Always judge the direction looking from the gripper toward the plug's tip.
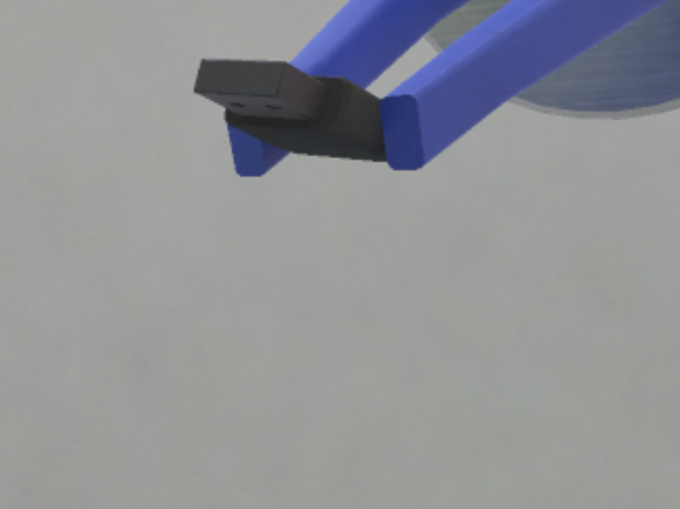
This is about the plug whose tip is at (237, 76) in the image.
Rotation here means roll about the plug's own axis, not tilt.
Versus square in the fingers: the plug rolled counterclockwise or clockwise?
counterclockwise
